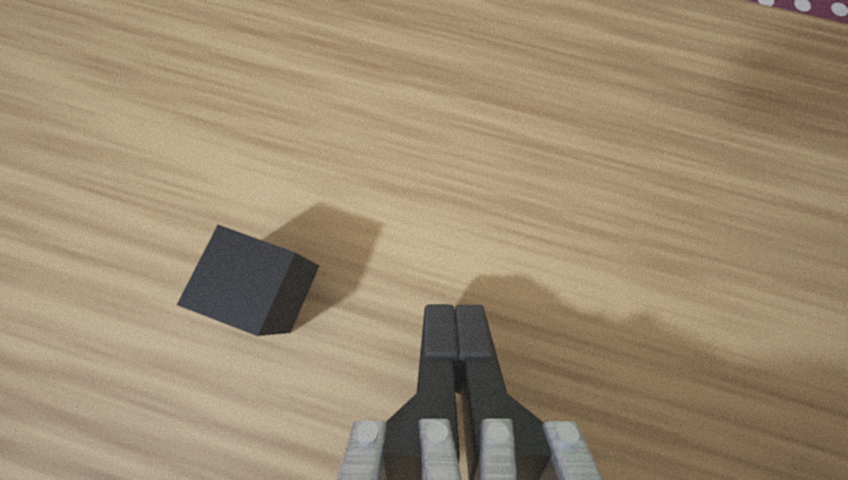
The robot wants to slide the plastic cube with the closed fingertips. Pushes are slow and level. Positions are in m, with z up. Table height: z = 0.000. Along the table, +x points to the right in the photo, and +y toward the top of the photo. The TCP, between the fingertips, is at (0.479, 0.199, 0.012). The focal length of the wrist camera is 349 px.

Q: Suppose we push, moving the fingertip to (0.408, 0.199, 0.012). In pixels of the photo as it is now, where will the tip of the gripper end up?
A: (232, 325)

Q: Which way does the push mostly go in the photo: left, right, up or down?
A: left

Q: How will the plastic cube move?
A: It slides, and turns clockwise by about 55° (seen from above).

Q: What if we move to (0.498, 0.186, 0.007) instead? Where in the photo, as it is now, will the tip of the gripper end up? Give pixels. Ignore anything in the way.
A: (508, 366)

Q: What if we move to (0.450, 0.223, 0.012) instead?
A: (364, 252)
